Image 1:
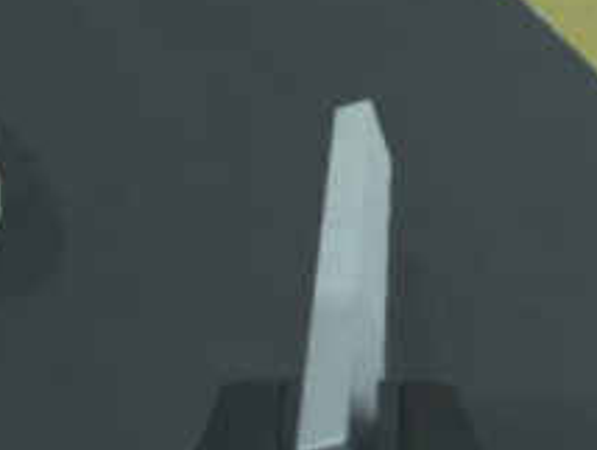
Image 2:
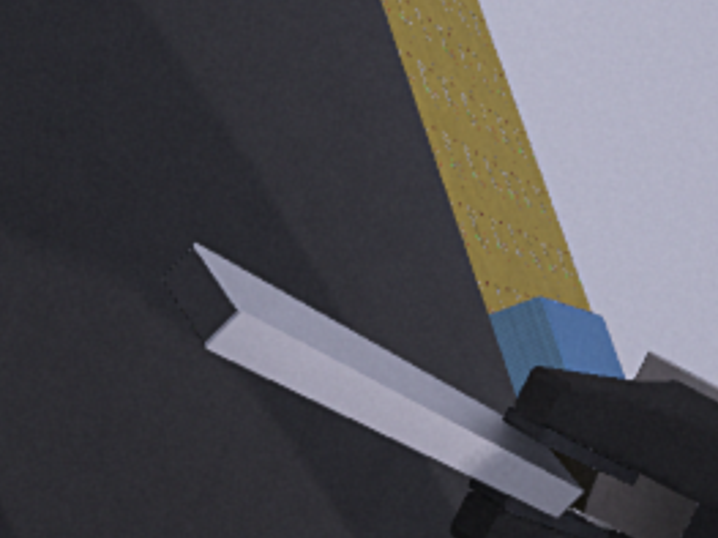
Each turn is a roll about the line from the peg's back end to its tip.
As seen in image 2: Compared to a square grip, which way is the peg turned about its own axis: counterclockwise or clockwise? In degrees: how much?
19° clockwise

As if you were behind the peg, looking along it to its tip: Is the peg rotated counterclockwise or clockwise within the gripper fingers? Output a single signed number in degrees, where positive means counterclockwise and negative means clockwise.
19

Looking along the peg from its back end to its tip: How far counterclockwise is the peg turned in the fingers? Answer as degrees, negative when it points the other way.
19

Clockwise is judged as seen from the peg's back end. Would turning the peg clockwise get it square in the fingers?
Yes
